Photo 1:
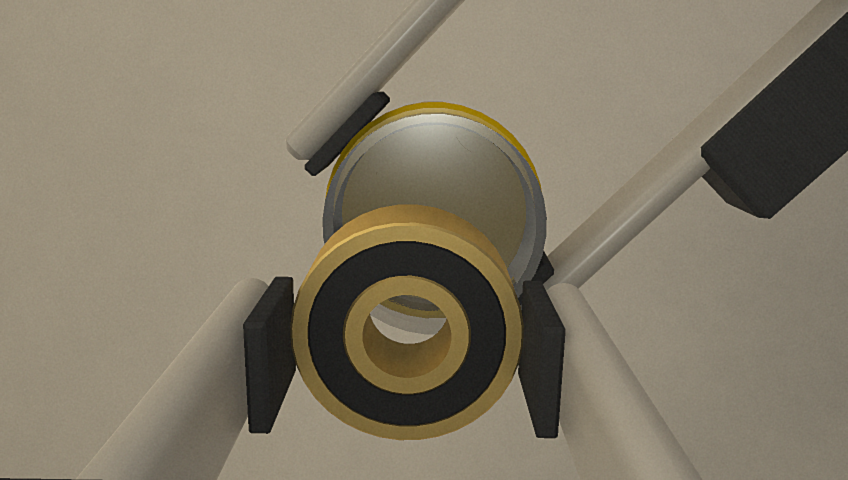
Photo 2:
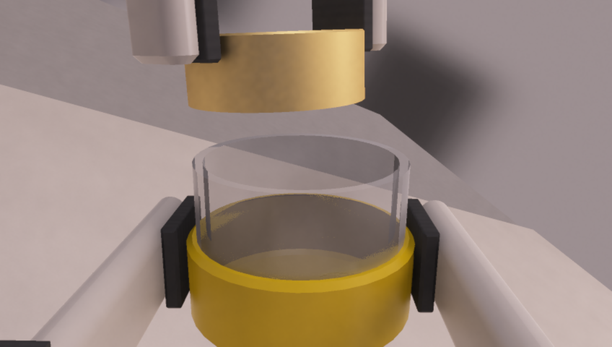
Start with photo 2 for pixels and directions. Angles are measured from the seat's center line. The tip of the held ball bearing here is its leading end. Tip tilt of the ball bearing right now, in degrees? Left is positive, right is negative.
-2°

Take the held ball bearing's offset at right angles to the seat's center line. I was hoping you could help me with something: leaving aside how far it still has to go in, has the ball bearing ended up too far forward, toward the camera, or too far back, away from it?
back

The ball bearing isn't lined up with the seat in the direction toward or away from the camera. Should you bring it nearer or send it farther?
Nearer

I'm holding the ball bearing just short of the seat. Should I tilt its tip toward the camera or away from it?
Away from the camera.

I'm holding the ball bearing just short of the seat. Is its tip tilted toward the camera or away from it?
Toward the camera.

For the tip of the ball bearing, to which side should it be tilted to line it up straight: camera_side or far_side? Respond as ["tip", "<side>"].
["tip", "far_side"]

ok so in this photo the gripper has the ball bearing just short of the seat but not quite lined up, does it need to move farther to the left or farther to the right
farther to the right

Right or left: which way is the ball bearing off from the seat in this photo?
It's off to the left.
